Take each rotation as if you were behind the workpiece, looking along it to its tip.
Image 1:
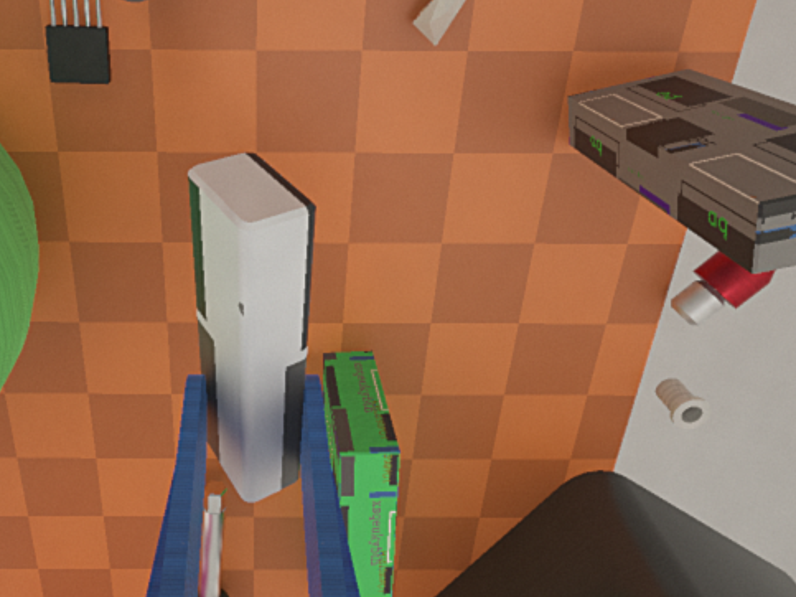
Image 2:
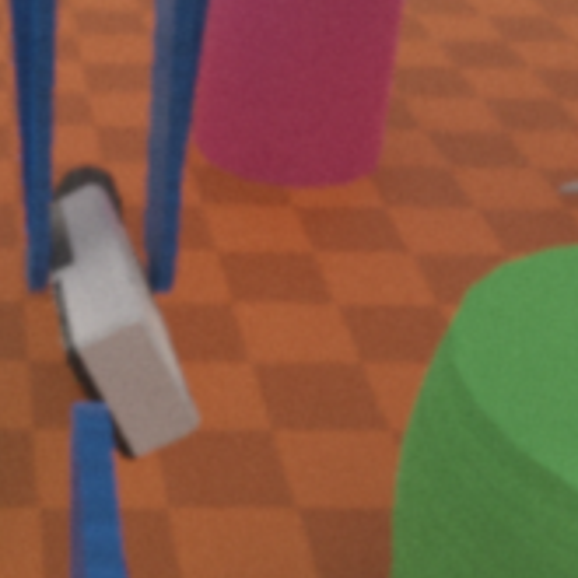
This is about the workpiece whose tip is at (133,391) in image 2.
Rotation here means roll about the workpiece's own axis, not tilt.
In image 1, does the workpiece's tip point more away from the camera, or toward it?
toward
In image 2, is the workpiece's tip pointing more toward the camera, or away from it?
toward
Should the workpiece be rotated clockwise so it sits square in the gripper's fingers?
no
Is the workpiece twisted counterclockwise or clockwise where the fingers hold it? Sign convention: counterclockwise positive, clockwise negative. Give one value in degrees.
-28.8
